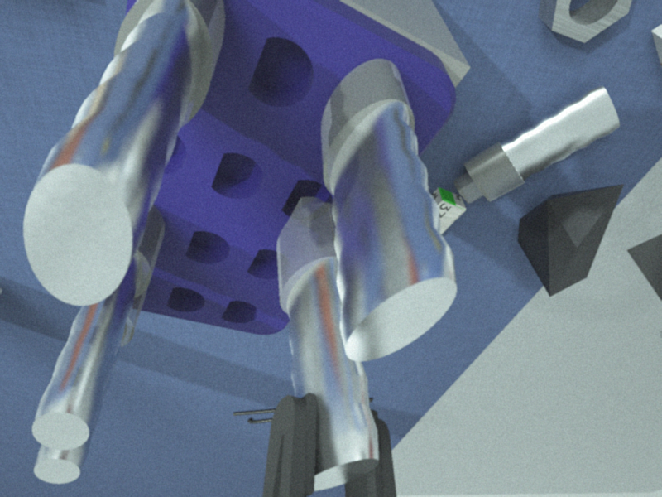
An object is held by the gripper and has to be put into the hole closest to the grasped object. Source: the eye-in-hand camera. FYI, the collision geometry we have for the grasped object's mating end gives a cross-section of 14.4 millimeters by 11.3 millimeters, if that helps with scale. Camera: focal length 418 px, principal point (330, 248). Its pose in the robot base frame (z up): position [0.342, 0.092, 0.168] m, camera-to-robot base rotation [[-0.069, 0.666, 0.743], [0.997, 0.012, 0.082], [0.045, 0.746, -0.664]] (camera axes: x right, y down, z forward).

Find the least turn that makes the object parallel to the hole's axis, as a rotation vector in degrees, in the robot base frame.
[5, -2, 0]

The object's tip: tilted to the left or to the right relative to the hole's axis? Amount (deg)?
5° left

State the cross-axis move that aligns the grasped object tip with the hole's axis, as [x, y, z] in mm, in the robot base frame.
[-1.8, -0.3, 0.0]

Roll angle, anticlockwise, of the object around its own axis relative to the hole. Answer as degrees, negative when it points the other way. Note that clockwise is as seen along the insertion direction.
1

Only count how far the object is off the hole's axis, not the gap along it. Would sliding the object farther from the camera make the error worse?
Yes

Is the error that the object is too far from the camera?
Yes

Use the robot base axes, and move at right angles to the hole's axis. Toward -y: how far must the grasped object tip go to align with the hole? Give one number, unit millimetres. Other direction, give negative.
0.3

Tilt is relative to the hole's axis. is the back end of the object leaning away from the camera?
yes

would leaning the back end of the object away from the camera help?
no
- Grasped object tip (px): (306, 213)
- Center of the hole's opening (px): (305, 201)
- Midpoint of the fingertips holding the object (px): (331, 409)
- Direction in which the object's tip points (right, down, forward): [-0.12, -0.77, 0.63]
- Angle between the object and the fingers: 8°
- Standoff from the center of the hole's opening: 3.6 mm
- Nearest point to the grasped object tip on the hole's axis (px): (305, 209)
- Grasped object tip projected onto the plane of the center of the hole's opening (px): (306, 205)
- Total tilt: 5°
